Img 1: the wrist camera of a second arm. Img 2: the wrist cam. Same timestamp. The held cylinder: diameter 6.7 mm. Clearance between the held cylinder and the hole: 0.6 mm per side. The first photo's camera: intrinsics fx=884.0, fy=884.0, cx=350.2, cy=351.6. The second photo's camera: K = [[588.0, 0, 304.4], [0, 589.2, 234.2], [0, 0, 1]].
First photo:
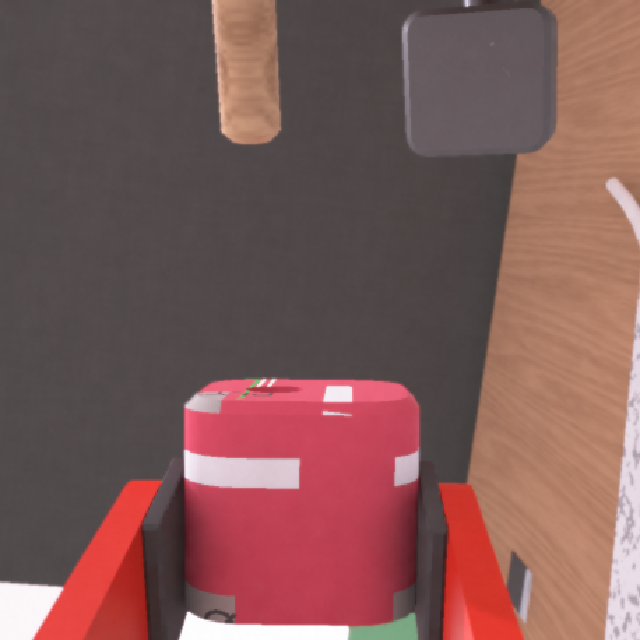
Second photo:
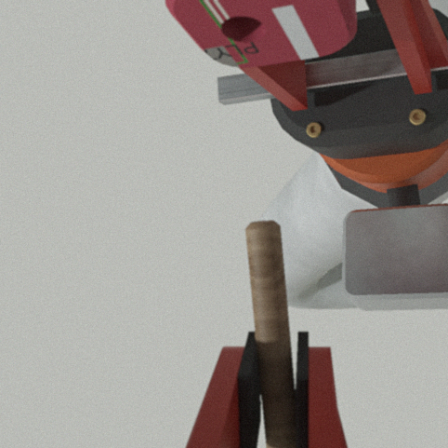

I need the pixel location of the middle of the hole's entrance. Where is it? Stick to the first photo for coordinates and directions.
(275, 389)

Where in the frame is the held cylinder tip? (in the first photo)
(251, 139)

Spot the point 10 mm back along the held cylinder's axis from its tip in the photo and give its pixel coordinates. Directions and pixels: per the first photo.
(246, 48)

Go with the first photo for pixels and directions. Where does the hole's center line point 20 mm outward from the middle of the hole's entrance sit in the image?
(276, 239)

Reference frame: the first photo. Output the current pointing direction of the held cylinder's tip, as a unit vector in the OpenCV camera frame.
[0.01, 0.90, 0.43]

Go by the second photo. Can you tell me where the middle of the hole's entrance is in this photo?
(243, 29)

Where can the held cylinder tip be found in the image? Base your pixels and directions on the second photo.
(262, 221)

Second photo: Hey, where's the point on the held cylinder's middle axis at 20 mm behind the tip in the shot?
(272, 325)

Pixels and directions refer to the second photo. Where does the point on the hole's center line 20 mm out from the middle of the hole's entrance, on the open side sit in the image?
(240, 136)

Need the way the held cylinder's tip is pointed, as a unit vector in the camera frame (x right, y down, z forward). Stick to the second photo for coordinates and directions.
[-0.08, -0.99, -0.11]

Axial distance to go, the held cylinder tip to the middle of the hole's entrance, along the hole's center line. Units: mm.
30.5 mm

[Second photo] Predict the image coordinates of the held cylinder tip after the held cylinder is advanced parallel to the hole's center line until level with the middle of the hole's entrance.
(265, 73)

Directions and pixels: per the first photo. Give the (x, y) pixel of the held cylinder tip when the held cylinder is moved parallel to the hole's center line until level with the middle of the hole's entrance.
(251, 403)

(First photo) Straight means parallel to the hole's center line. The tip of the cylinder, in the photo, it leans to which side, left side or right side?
right

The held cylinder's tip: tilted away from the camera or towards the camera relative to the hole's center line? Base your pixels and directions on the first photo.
away

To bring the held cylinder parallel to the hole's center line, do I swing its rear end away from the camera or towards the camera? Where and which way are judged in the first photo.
away

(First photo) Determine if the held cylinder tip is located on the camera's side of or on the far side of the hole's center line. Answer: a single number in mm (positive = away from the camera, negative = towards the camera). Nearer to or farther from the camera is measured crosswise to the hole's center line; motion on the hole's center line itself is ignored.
-14.9

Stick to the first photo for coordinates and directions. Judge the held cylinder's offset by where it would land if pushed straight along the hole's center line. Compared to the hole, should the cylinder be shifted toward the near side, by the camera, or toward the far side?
Toward the far side, 14.9 mm.
